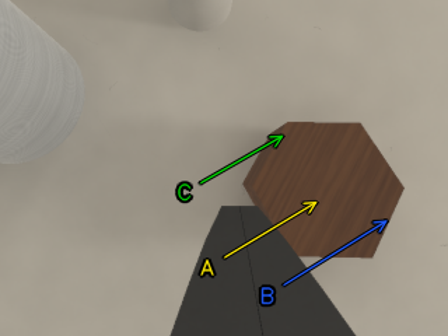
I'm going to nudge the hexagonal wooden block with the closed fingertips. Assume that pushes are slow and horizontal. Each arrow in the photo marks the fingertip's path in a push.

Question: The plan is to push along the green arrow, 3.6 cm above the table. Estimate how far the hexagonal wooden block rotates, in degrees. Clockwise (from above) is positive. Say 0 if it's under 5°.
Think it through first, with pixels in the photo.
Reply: The push goes from (200, 183) to (282, 136).
In the photo, it goes mostly right.
The center of mass is at (312, 185). Projected to the push's height, it's at (321, 186).
The push's line passes above the center of mass.
Pushing right, above the center of mass, turns it clockwise.
Answer: 25
